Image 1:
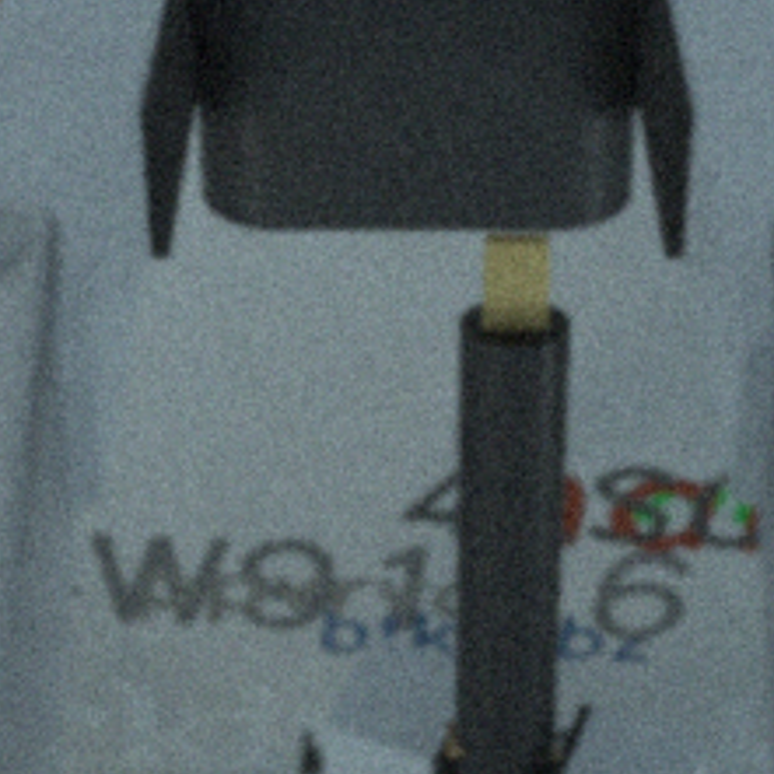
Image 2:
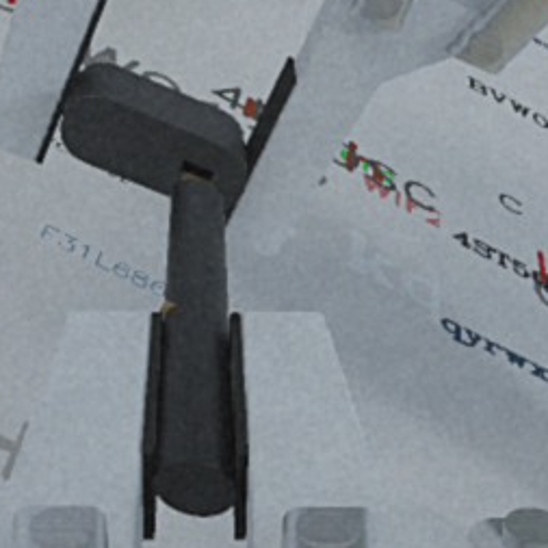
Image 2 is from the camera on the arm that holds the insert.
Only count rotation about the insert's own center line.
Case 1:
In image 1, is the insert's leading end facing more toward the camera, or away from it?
Toward
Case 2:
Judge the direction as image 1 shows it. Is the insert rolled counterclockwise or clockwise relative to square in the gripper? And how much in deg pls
23 degrees counterclockwise
